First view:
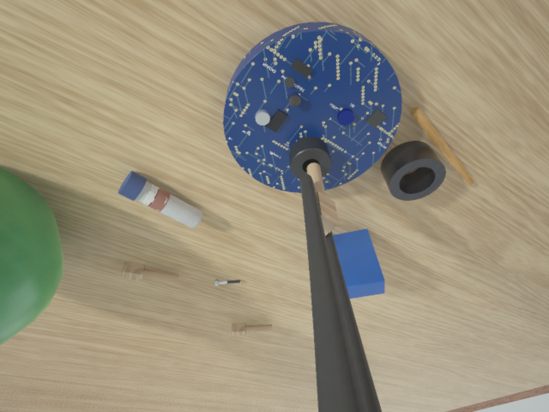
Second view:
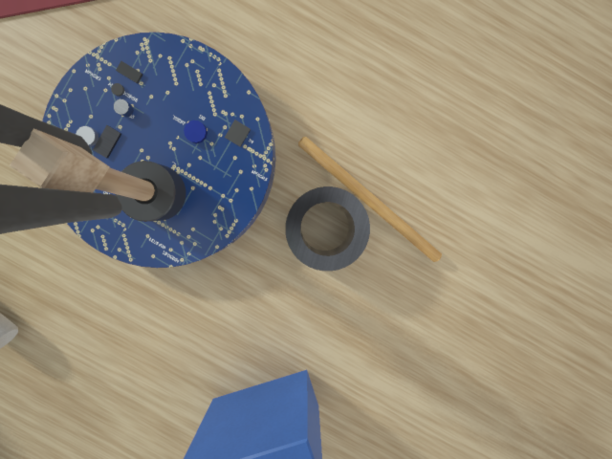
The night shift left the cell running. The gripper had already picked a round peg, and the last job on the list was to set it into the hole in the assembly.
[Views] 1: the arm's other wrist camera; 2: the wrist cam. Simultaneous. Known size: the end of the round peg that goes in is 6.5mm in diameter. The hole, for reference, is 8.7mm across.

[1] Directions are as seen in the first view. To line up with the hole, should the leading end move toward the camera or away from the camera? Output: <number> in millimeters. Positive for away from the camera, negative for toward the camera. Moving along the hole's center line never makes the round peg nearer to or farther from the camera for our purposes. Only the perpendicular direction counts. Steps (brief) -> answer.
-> The first view: leading end at (313, 168), hole at (311, 166)
The second view: leading end at (144, 190), hole at (144, 191)
Let g be the gap along the axis, d the offset away from the first view's camera, and s the offset to the right in the first view
s ≈ 0.9 mm
In the first view it looks 1.4 mm out along the axis: 0.62 g + 0.78 d = 1.4
In the second view it looks 0.0 mm out along the axis: 0.43 g - 0.38 d - 0.82 s = 0.0
Solving: g = 1.9 mm, d = 0.3 mm
So: -0.3

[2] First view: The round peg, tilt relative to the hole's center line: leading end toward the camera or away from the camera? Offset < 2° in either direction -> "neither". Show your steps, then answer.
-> If it were straight, the round peg would be seen about 39° from end-on
It's seen about 32° from end-on
Its tail end leans 39 - 32 = 7° toward the camera, so its leading end points away from the camera
So: away

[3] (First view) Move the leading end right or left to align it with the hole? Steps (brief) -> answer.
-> Leading end at (313, 168), hole at (311, 166)
Gap along the axis ≈ 2.0 mm
Pushed straight in, it lands at (313, 166)
Its miss has a component of 1.9 px right
Scale that way ≈ 2.07 px/mm
Offset = 1.9 / 2.07 = 0.9 mm
So: left

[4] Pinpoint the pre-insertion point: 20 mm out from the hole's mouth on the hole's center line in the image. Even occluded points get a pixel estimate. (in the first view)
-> (316, 193)

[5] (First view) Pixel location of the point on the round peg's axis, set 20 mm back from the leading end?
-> (317, 193)

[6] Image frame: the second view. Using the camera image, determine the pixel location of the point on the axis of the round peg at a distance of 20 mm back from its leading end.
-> (104, 178)

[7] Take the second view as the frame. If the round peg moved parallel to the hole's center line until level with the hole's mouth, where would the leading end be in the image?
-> (147, 191)
